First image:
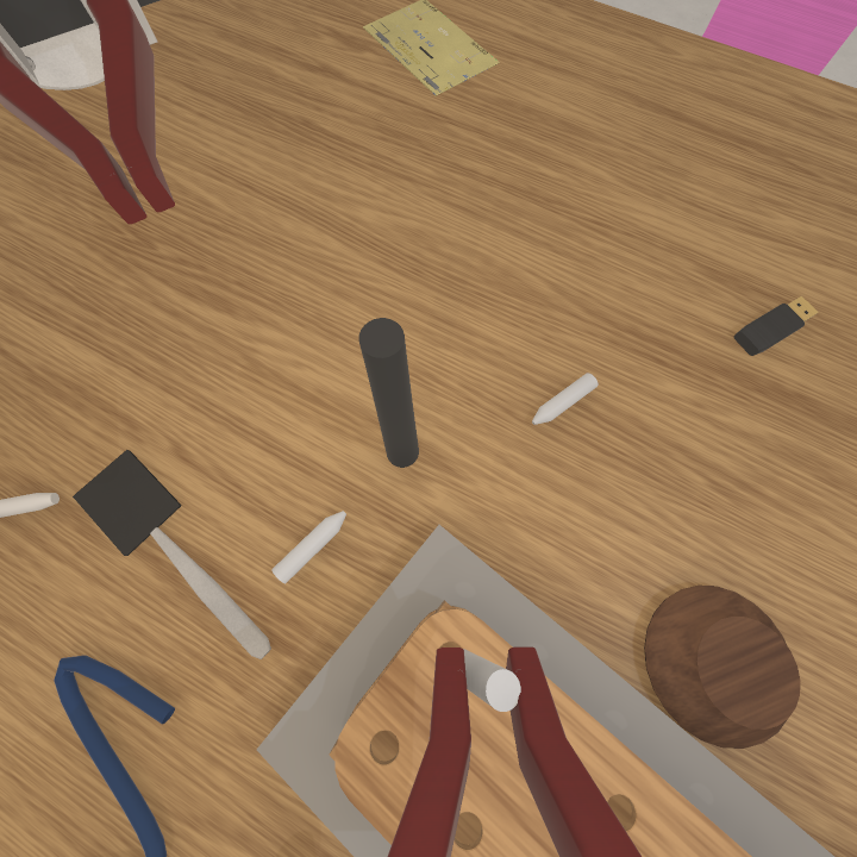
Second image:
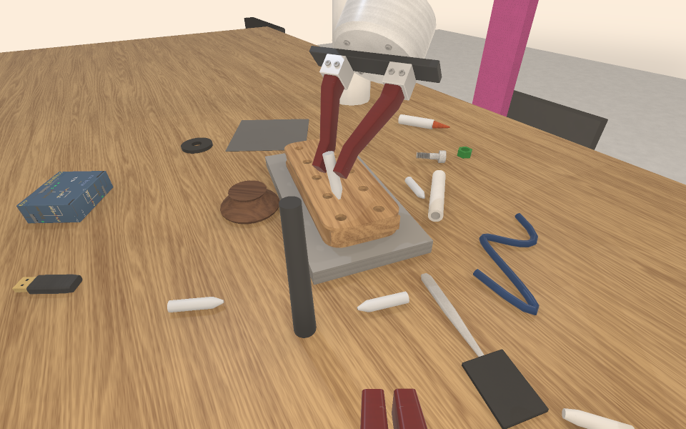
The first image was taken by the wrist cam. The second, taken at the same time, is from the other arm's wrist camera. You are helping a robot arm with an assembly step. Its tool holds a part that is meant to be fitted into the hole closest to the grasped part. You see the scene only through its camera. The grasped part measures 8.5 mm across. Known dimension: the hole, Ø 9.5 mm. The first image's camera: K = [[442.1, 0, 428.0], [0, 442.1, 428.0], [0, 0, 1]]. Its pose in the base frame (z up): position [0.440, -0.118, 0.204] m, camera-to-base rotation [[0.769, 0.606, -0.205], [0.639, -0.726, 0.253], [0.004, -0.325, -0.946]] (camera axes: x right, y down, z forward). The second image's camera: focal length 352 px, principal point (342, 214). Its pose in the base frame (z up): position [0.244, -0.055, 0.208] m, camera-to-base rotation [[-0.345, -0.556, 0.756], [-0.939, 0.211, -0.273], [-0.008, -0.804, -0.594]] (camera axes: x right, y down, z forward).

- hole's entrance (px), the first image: (450, 657)
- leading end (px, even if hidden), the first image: (453, 660)
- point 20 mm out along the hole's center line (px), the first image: (453, 668)
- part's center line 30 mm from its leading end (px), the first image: (490, 682)
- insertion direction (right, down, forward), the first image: [0.00, 0.33, 0.95]
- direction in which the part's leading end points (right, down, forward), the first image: [-0.25, 0.30, 0.92]
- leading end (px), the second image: (339, 198)
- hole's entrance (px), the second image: (340, 217)
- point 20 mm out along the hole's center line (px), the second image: (340, 196)
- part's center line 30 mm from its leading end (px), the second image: (330, 163)
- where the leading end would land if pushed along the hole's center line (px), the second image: (339, 218)
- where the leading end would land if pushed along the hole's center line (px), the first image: (450, 650)
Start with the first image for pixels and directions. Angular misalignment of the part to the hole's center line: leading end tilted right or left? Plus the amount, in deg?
left, 14.1°
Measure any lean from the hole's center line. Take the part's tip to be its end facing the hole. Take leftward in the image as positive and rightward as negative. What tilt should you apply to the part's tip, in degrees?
-14.1°
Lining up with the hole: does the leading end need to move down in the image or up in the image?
down
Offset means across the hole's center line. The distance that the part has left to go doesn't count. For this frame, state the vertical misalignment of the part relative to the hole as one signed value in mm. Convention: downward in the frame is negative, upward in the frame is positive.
+2.0 mm
